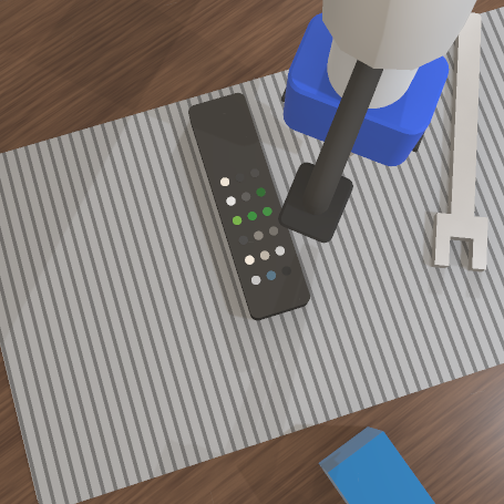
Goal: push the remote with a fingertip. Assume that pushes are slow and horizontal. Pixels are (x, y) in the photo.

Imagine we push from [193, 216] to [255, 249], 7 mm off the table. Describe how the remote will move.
It slides, and turns counterclockwise by about 15° (seen from above).
